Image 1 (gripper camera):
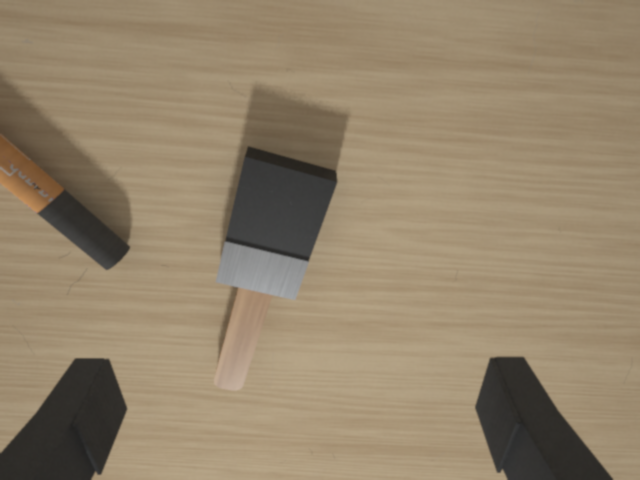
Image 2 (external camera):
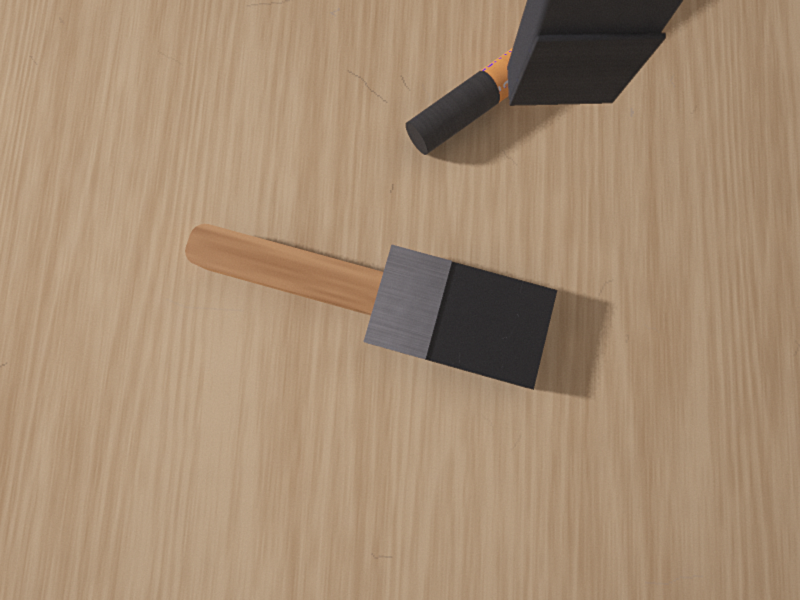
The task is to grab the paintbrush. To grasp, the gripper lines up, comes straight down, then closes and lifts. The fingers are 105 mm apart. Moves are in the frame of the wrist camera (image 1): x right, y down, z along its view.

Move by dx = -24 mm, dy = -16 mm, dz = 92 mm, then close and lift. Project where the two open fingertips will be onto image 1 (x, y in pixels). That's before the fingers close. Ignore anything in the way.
[153, 292] and [366, 292]

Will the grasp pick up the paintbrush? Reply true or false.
false
